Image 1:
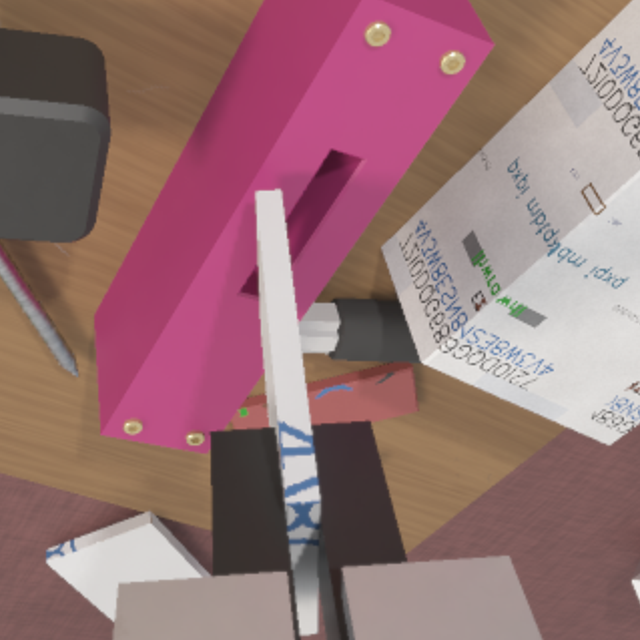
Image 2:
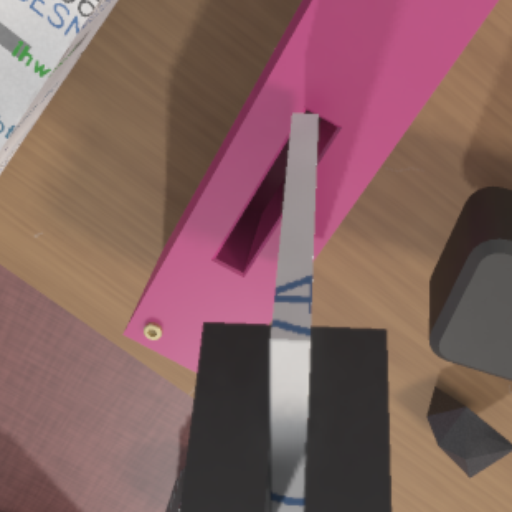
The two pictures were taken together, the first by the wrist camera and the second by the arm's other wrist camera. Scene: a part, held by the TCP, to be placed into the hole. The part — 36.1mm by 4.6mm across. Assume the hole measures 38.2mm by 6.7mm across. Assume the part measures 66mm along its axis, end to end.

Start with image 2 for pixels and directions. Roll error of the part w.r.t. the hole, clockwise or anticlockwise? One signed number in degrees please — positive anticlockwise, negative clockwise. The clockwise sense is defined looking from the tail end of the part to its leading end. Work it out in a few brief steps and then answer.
Across its leading end, its midline runs from [290, 203] to [315, 203]
Matched to the hole, that would run from [292, 198] to [313, 208]
So it's rolled about 28° anticlockwise
Final answer: +28

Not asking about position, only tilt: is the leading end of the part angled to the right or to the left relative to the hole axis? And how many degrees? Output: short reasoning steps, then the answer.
Leading end at [302, 203]
50 mm back along its center line: [292, 374]
If it were straight, that would be at [261, 370]
The difference has a component of 30.7 px to the right
At about 7.09 px/mm, that's 30.7 / 7.09 = 4.3 mm
Its tail end leans asin(4.3 / 50) = 5° that way, so its leading end points to the left
Final answer: left, 5°

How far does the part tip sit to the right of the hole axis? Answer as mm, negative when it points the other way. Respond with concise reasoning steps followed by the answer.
Leading end at [302, 203], hole at [272, 198]
Gap along the axis ≈ 5.6 mm
Pushed straight in, it lands at [306, 189]
Its miss has a component of 30.5 px to the right
Scale that way ≈ 5.17 px/mm
Offset = 30.5 / 5.17 = 5.9 mm
Final answer: +5.9

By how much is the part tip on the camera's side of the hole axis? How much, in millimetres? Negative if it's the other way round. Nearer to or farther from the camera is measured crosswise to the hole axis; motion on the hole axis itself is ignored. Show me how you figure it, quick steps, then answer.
Image 2: leading end at [302, 203], hole at [272, 198]
Image 1: leading end at [270, 263], hole at [299, 230]
Let g be the gap along the axis, d the offset away from image 2's camera, and s the offset to the right in image 2
s ≈ 5.9 mm
In image 2 it looks -0.7 mm out along the axis: 0.49 g + 0.87 d - 0.03 s = -0.7
In image 1 it looks 4.5 mm out along the axis: 0.68 g - 0.67 d - 0.3 s = 4.5
Solving: g = 5.5 mm, d = -3.7 mm
Final answer: +3.7
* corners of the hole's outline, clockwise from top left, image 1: [332, 151], [363, 161], [269, 301], [240, 294]
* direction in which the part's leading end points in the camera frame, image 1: [-0.06, -0.68, 0.73]
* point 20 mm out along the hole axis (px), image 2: [256, 251]
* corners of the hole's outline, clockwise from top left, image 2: [306, 110], [337, 128], [242, 274], [214, 259]
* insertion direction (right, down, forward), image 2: [0.23, -0.56, 0.80]
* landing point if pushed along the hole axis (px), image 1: [265, 243]
